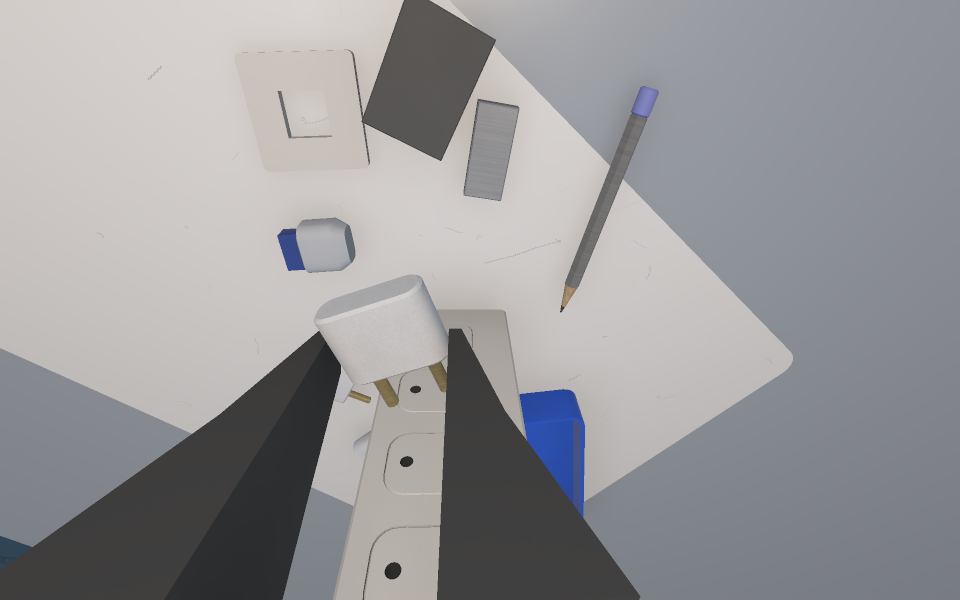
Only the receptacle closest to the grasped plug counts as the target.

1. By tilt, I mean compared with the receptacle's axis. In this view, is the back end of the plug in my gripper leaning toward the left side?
Yes
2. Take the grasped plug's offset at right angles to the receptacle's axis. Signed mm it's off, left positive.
3 mm
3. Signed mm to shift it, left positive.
-3 mm
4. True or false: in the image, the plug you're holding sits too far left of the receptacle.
True
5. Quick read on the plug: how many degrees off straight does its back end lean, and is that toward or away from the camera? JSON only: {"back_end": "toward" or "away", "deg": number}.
{"back_end": "away", "deg": 3}
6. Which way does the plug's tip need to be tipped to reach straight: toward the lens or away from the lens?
Away from the lens, by 3°.
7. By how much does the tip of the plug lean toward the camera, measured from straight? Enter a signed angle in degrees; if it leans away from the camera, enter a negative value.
3°
